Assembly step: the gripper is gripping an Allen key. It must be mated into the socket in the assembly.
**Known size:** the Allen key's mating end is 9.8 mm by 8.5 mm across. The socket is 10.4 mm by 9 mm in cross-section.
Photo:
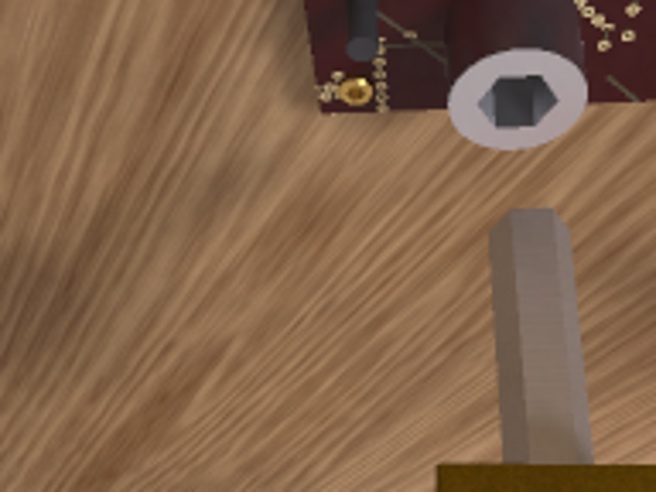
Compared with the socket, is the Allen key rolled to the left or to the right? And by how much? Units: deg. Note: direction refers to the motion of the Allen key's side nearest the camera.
0 deg
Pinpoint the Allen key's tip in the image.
(528, 227)
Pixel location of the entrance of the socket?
(517, 102)
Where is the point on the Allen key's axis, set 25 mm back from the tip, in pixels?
(544, 414)
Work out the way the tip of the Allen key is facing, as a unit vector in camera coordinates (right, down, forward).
[-0.02, -0.92, 0.40]
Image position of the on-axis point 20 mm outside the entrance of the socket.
(528, 232)
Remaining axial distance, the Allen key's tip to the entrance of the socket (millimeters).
19.2 mm
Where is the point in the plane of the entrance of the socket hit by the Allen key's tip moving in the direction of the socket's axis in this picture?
(517, 102)
